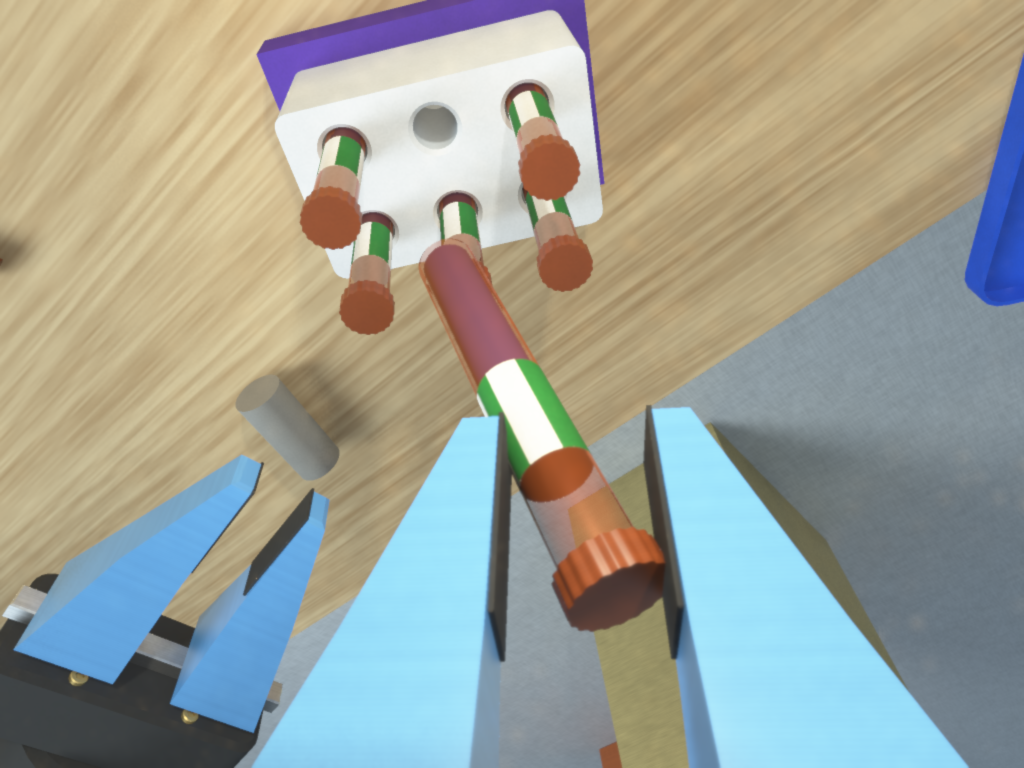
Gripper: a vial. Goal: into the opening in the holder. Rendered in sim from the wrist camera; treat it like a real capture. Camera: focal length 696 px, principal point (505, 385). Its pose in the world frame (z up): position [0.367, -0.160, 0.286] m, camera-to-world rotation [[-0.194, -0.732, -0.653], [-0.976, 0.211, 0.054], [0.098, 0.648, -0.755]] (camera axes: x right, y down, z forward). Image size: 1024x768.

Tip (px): (445, 261)
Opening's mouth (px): (435, 129)
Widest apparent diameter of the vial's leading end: 51 px
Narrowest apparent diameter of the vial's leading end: 42 px
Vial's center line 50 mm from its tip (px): (522, 408)
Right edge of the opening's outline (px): (457, 128)
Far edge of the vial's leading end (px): (446, 283)
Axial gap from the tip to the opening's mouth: 85.3 mm
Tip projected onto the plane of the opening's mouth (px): (436, 124)
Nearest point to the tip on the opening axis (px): (443, 268)
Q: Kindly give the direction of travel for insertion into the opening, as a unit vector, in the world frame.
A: [0.00, 0.00, -1.00]
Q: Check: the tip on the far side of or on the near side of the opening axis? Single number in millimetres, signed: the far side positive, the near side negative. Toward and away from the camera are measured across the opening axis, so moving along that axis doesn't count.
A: -1.6
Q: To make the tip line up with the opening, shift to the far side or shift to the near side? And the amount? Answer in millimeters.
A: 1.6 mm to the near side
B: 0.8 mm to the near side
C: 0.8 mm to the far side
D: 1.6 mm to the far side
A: D
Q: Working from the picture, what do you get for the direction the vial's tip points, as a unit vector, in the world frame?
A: [0.08, 0.23, -0.97]
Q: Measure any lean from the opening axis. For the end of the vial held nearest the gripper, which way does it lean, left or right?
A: right
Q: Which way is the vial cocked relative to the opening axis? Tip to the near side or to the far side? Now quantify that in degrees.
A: Near side, 2 degrees
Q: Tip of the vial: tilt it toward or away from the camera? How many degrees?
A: Away, 2°
